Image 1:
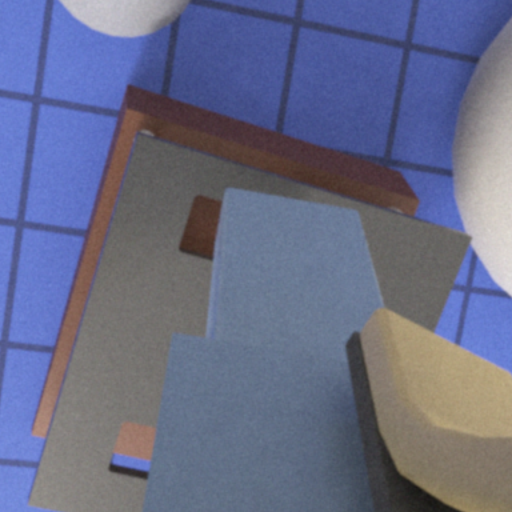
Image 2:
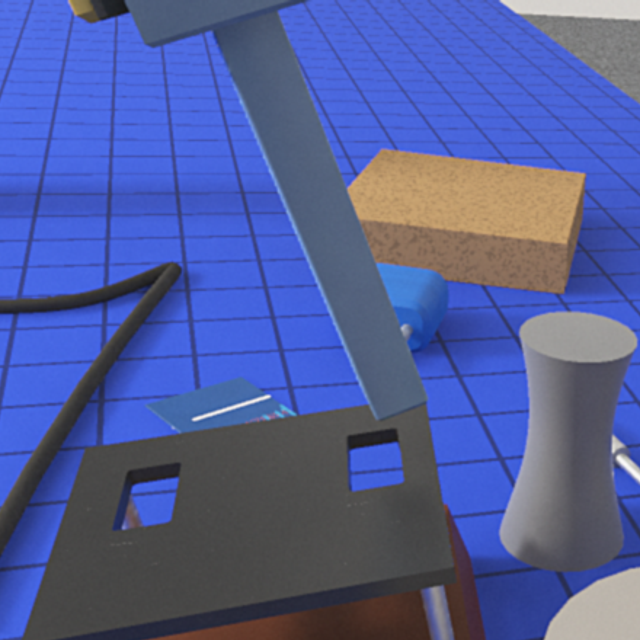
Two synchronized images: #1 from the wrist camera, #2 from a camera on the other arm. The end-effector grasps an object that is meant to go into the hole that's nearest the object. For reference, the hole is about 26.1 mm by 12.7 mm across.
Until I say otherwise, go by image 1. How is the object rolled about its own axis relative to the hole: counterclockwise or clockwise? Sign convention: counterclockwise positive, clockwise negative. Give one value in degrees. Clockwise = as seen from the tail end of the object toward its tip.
9
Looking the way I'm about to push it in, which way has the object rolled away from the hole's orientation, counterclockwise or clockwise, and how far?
Counterclockwise, 9°.
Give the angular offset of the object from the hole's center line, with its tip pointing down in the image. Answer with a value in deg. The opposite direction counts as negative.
-7
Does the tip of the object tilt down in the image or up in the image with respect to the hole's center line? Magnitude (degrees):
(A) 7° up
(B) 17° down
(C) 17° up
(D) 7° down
A
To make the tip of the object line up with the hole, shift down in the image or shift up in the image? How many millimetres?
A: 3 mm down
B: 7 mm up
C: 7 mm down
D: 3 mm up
C
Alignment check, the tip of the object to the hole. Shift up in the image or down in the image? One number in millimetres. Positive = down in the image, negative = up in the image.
7
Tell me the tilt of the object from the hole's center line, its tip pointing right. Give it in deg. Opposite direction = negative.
10
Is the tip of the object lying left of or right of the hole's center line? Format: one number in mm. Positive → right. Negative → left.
5
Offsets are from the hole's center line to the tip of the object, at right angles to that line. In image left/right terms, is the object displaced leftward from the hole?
No
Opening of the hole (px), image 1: x=245, y=239
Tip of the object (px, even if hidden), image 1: x=286, y=227
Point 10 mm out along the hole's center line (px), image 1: x=253, y=252
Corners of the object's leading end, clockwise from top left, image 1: x=229, y=190, x=353, y=212, x=341, y=262, x=220, y=242
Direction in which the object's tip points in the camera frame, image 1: [0.00, -0.44, 0.90]
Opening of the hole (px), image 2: x=374, y=458
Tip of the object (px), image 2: x=394, y=396
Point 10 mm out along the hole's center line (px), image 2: x=366, y=422
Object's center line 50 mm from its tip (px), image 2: x=309, y=184
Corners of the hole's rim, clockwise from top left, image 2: x=346, y=435, x=397, y=427, x=403, y=482, x=348, y=491
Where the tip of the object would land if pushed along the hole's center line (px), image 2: x=407, y=458
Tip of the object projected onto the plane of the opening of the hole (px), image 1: x=269, y=207
